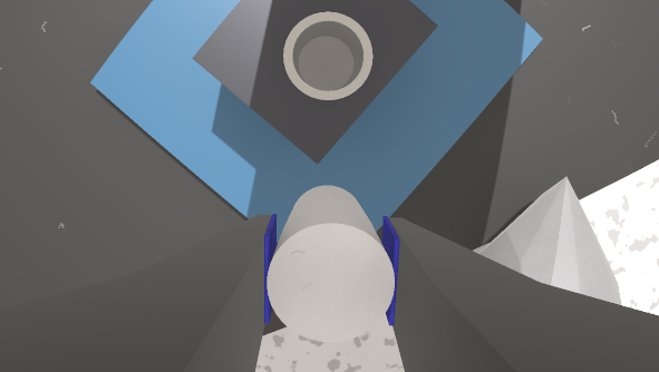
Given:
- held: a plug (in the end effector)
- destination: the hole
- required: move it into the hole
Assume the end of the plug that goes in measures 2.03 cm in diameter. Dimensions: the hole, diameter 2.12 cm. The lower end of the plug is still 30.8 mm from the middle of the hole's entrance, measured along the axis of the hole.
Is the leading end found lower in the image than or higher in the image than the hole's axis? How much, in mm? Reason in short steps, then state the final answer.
Leading end at (327, 220), hole at (328, 55)
Gap along the axis ≈ 30.8 mm
Pushed straight in, it lands at (325, 196)
Its miss has a component of 141.9 px toward the bottom of the picture
Scale that way ≈ 3.33 px/mm
Offset = 141.9 / 3.33 = 42.6 mm
Final answer: 42.6 mm lower

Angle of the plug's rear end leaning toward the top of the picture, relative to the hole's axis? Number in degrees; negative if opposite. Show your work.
Leading end at (327, 220)
30 mm back along its center line: (329, 257)
If it were straight, that would be at (329, 257)
The difference has a component of 0.0 px toward the bottom of the picture
At about 4.87 px/mm, that's 0.0 / 4.87 = 0.0 mm
Its rear end leans asin(0.0 / 30) = 0° that way
Final answer: 0

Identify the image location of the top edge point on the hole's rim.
(328, 20)

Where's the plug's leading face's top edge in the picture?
(327, 185)

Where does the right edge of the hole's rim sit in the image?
(363, 56)

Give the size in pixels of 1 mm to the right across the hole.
3.4

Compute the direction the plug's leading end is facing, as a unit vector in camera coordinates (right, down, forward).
[0.02, -0.16, 0.99]

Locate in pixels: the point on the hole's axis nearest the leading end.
(330, 47)
